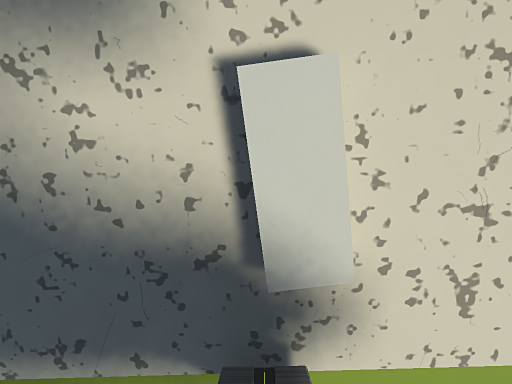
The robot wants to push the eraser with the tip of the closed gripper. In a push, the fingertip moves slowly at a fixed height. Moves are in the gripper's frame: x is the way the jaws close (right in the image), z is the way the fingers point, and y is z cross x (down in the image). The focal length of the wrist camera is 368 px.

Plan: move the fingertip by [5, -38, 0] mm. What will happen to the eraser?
It slides along with almost no turn.
